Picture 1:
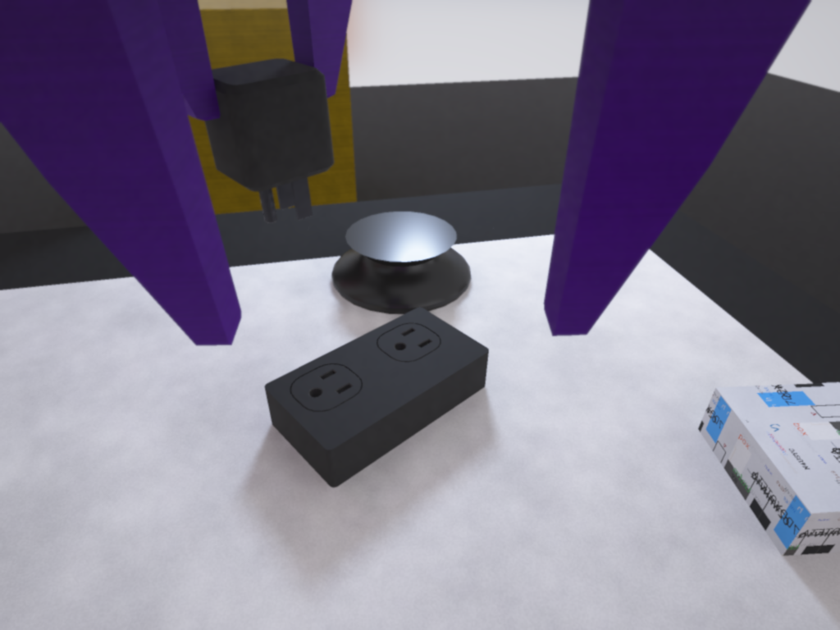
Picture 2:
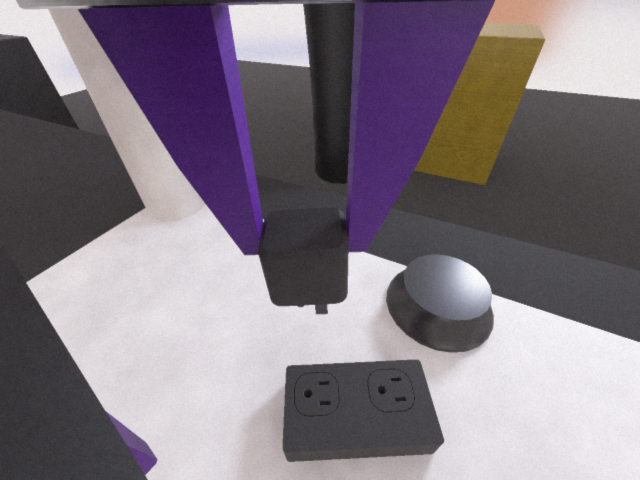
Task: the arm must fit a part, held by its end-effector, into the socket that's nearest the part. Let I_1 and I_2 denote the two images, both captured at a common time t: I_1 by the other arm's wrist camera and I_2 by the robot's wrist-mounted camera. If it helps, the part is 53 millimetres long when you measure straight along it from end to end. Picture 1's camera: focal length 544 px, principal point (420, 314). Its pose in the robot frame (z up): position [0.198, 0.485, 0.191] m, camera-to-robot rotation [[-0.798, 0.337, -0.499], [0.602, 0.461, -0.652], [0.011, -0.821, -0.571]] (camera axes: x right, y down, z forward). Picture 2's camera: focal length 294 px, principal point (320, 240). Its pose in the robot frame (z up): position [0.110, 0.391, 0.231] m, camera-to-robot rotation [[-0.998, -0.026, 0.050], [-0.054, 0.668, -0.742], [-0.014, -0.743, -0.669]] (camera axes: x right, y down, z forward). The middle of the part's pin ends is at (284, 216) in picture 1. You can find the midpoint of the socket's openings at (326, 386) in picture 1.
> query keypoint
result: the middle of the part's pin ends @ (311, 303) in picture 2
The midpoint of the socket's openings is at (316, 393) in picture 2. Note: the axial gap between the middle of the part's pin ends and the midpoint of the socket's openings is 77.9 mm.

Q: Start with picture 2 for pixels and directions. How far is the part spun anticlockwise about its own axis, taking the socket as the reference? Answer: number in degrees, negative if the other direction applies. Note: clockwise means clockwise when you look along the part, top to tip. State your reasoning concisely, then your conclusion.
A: Across its tip, its midline runs from (296, 304) to (327, 303)
Matched to the socket, that would run from (296, 304) to (327, 302)
So it's rolled about 1° clockwise
So: -1

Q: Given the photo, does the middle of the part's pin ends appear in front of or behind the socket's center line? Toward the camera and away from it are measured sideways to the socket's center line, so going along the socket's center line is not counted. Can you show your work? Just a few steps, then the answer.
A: Picture 2: tip at (311, 303), socket at (316, 393)
Picture 1: tip at (284, 216), socket at (326, 386)
Let g be the gap along the axis, d the offset away from picture 2's camera, and s the offset to the right in picture 2
s ≈ 0.1 mm
In picture 2 it looks 42.2 mm out along the axis: 0.35 g + 0.94 d = 42.2
In picture 1 it looks 67.2 mm out along the axis: 0.75 g + 0.57 d + 0.35 s = 67.2
Solving: g = 77.3 mm, d = 16.1 mm
So: Behind
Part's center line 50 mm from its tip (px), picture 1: (260, 79)
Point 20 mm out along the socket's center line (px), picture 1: (322, 351)
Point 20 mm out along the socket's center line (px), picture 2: (315, 380)
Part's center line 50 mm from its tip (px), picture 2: (303, 232)
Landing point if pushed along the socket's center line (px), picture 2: (315, 369)
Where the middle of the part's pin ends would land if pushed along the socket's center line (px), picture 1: (306, 369)
